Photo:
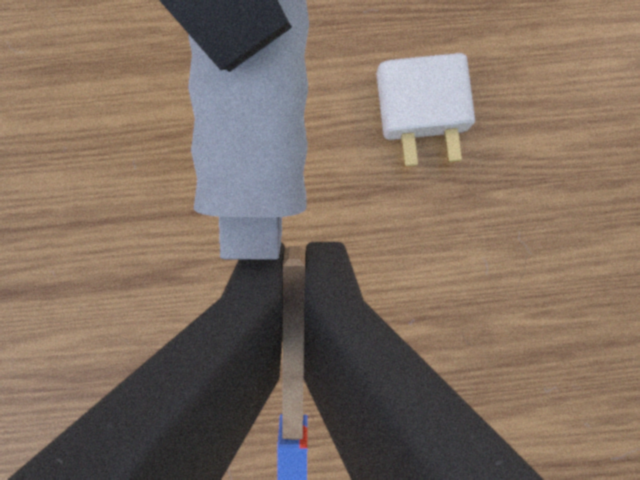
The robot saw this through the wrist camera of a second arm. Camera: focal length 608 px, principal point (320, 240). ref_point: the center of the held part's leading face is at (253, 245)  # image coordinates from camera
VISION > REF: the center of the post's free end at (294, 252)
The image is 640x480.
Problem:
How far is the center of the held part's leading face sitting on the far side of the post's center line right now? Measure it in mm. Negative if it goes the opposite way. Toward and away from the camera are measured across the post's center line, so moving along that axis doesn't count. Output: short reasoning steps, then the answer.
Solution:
Leading end at (253, 245), post at (294, 252)
Gap along the axis ≈ 1.6 mm
Pushed straight on, it lands at (253, 252)
Its miss has a component of 0.3 px towards the camera
Scale that way ≈ 1.56 px/mm
Offset = 0.3 / 1.56 = 0.2 mm
So: -0.2

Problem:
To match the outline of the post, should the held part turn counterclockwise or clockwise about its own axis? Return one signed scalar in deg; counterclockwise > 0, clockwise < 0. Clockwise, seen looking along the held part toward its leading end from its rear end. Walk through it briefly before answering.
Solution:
Across its leading end, its midline runs from (225, 245) to (280, 246)
Matched to the post, that would run from (225, 245) to (280, 246)
So it's rolled about 0°
So: 0

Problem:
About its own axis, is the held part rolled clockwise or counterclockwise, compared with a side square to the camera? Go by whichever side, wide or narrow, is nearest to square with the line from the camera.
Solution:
Clockwise

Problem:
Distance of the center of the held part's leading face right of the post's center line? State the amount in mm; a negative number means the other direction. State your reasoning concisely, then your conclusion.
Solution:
Leading end at (253, 245), post at (294, 252)
Gap along the axis ≈ 1.6 mm
Pushed straight on, it lands at (253, 252)
Its miss has a component of 41.5 px left
Scale that way ≈ 4.69 px/mm
Offset = 41.5 / 4.69 = 8.8 mm
So: -8.8
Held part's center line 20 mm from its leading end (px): (251, 152)
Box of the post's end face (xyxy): [288, 246, 300, 259]
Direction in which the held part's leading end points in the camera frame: [-0.02, 0.95, 0.31]
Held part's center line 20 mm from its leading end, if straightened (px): (251, 152)
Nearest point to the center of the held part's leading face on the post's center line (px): (294, 245)
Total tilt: 0°
